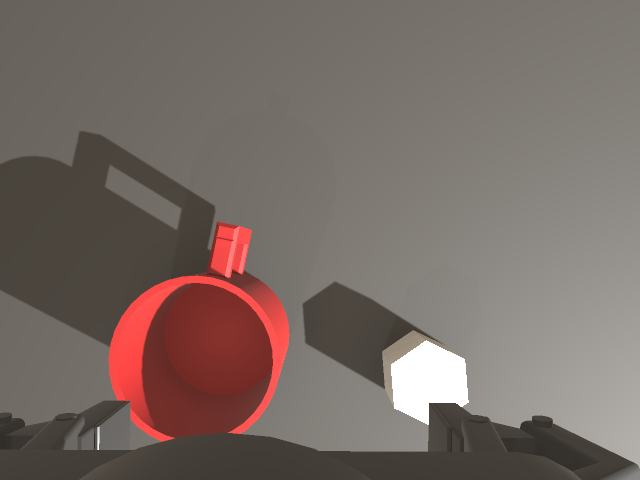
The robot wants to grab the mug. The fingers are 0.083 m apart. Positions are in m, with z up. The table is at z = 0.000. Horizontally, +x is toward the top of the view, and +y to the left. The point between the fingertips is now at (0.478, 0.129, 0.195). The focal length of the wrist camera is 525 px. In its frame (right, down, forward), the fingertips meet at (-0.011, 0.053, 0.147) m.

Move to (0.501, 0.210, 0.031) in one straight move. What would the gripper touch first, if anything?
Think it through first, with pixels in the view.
Path of the gripper's tip: (279, 428) to (162, 296)
Height above the table: 0.195 m to 0.031 m
After 0.124 m, a finger hits the mug at (269, 321).
Answer: The mug

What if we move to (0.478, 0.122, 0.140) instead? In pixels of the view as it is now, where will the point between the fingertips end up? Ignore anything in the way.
(307, 380)

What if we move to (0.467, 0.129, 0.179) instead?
(283, 447)

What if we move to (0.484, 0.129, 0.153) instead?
(287, 372)

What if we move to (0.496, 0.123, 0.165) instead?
(302, 344)

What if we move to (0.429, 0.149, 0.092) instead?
(252, 461)
